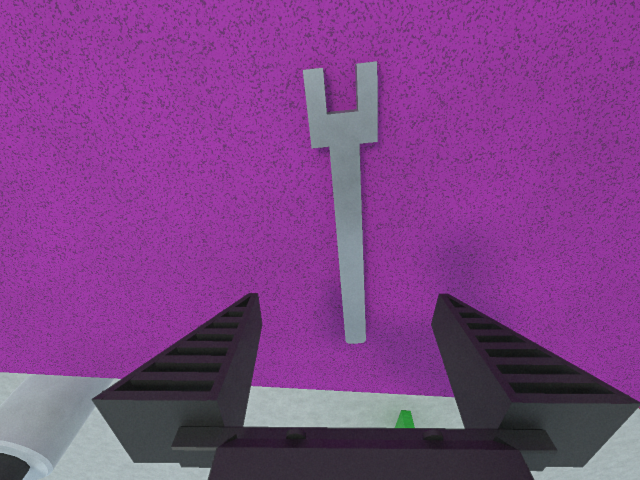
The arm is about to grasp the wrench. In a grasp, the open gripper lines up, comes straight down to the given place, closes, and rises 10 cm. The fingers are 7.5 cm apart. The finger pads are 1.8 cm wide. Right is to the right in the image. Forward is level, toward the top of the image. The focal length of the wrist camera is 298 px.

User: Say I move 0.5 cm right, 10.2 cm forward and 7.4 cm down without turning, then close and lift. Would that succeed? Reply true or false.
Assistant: false

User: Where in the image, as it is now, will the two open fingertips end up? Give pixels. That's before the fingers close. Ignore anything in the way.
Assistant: (277, 38) and (436, 37)

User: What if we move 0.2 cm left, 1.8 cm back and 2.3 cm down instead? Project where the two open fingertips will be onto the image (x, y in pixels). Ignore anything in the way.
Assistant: (268, 303) and (410, 304)

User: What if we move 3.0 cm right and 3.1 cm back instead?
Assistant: (329, 356) and (485, 357)
